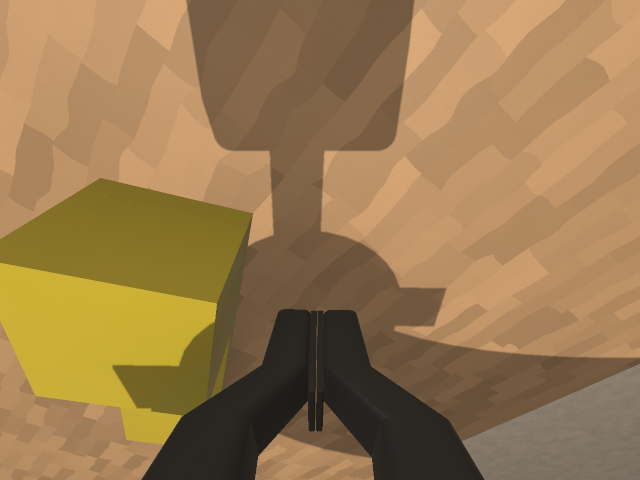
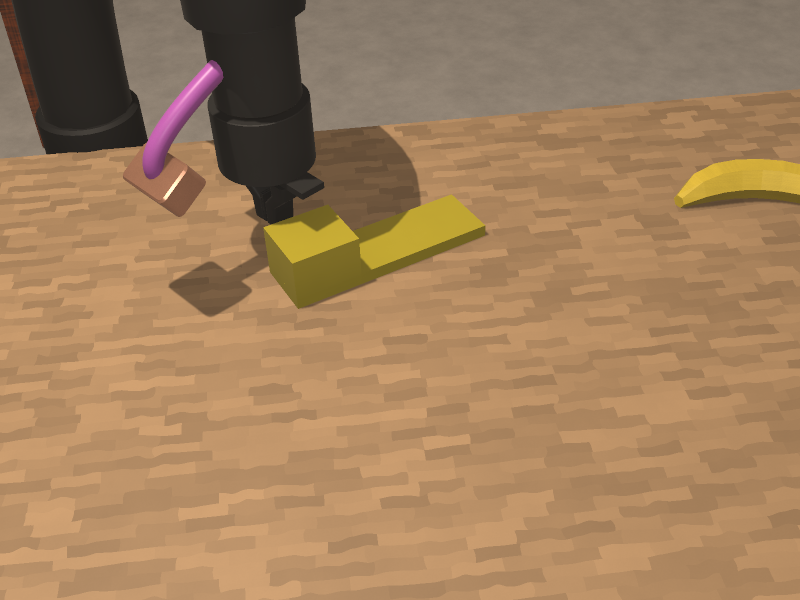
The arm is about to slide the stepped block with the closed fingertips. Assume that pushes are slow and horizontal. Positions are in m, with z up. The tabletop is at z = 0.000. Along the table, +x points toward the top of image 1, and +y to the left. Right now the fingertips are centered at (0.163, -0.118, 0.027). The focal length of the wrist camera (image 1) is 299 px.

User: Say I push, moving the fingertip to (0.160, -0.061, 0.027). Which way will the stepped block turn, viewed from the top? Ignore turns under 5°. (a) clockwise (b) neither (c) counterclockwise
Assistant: c

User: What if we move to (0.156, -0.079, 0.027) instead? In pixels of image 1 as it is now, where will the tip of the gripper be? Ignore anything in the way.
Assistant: (196, 345)

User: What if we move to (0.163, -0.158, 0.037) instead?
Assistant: (459, 360)
